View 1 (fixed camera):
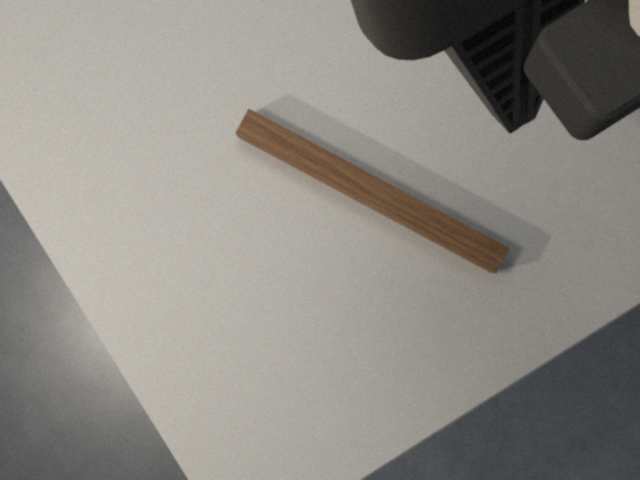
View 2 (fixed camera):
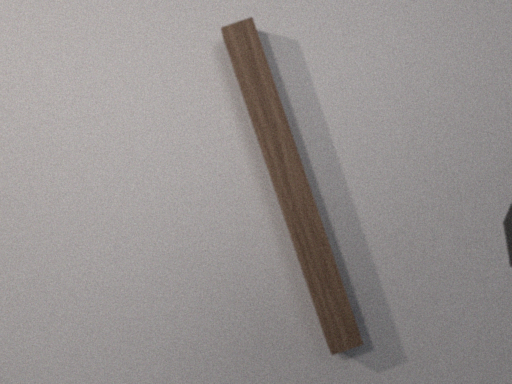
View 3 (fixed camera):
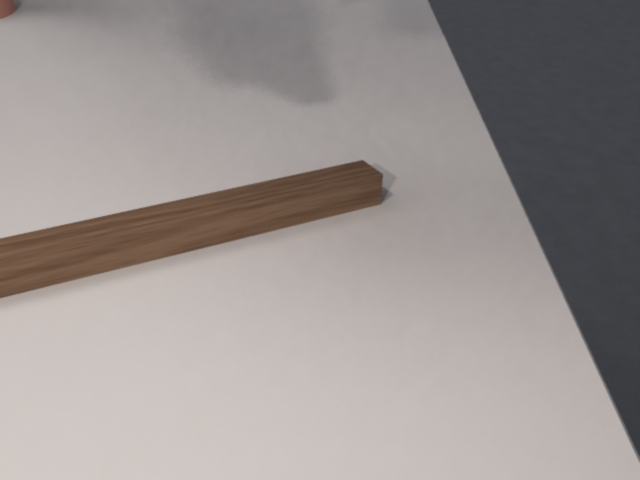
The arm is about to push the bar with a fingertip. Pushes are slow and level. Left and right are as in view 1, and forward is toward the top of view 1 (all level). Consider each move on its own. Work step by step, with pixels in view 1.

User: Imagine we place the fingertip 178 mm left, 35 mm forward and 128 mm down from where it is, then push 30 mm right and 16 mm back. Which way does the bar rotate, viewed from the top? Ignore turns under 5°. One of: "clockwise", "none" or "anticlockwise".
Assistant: Center of mass: (371, 191)
Path: (203, 101) to (246, 124)
The line of the push goes through the center of mass.
That leaves almost no lever to turn it.
Answer: none

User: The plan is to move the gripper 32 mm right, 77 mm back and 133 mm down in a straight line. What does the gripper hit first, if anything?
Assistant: Path of the gripper's tip: (513, 116) to (504, 264)
Height above the table: 139 mm to 6 mm
After 139 mm, a finger hits the bar at (495, 245).
Answer: The bar
